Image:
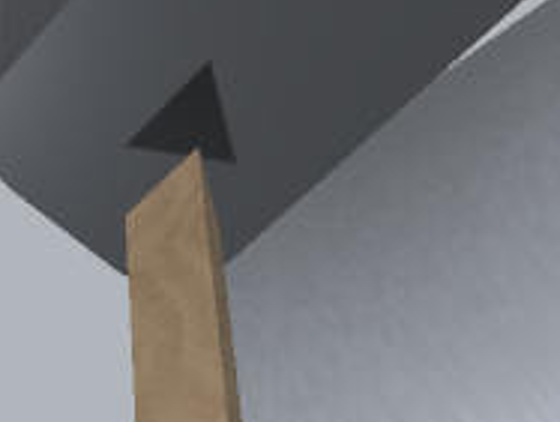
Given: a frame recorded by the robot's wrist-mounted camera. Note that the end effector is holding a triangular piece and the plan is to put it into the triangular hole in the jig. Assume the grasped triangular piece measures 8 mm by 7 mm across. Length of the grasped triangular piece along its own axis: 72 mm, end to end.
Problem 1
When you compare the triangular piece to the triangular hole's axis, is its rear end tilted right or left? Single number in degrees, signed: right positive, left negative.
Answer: 0

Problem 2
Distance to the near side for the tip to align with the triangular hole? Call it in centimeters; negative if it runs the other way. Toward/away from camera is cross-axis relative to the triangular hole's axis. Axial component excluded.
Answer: -0.04

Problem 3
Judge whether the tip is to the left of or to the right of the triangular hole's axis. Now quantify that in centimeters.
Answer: 0.14 cm left
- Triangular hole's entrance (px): [190, 124]
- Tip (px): [180, 199]
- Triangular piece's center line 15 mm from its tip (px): [190, 308]
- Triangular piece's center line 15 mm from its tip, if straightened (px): [190, 308]
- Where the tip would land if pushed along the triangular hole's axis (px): [174, 123]
